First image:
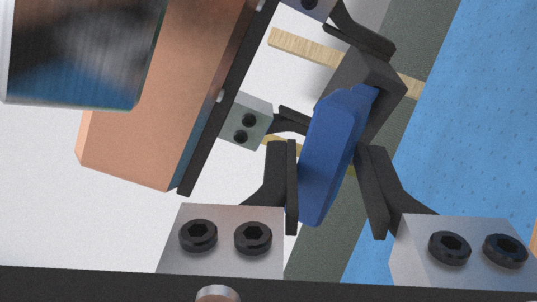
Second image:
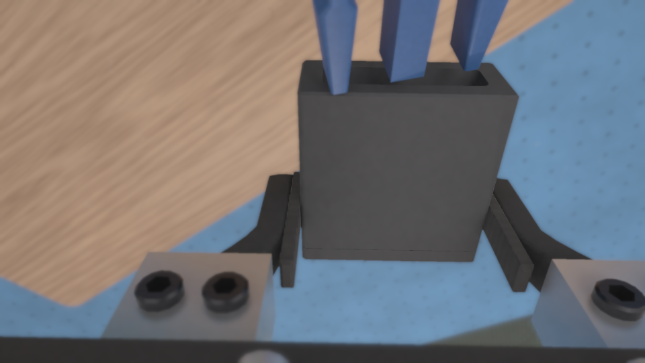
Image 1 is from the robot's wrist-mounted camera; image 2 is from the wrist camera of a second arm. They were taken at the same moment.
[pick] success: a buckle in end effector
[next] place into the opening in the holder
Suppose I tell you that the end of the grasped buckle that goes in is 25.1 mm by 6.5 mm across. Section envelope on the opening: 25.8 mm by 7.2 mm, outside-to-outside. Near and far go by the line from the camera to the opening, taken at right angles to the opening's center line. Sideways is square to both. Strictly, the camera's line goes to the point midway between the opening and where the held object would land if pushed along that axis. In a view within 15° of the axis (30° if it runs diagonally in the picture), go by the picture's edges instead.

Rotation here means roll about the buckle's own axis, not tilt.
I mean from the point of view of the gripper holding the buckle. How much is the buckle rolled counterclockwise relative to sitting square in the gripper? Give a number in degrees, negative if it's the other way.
-13

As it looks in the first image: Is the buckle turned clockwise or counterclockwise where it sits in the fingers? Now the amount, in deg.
Clockwise, 13 deg

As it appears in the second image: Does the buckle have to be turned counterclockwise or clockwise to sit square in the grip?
Counterclockwise

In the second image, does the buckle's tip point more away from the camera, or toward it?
Away
